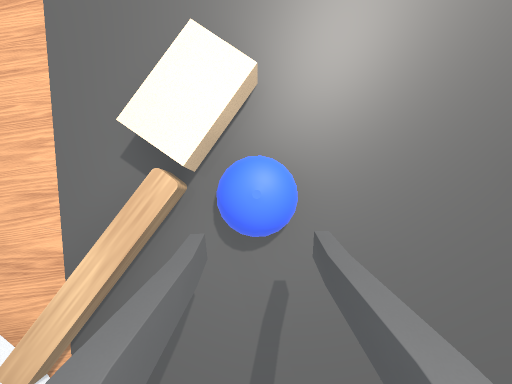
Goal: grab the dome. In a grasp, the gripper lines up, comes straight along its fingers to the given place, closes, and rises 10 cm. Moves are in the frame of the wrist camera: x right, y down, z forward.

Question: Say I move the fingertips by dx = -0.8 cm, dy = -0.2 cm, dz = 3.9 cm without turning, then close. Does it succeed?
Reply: No.
